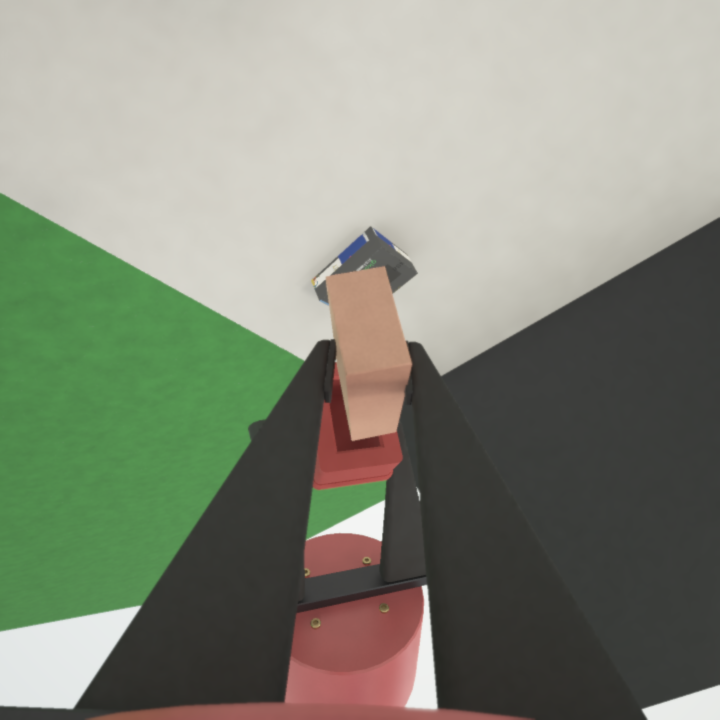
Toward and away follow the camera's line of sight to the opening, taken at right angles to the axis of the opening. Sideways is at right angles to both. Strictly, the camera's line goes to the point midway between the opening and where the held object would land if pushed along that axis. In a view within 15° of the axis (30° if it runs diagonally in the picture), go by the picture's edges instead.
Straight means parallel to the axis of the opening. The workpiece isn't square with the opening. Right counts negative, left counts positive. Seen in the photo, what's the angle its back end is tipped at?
9°
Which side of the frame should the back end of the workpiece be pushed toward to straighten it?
Right
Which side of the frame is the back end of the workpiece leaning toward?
Left
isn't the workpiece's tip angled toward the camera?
no
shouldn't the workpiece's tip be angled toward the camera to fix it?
yes
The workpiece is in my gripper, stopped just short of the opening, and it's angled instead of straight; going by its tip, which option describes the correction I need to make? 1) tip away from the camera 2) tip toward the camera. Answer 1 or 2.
2
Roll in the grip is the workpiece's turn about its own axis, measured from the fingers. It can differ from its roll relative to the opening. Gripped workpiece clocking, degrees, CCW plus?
+13°
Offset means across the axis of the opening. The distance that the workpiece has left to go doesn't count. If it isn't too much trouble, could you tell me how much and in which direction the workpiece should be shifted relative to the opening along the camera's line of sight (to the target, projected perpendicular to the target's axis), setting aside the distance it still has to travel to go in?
2 mm away from the camera
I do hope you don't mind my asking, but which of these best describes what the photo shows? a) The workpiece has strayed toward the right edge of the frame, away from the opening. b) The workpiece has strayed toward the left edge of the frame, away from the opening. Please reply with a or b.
a
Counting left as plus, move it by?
2 mm
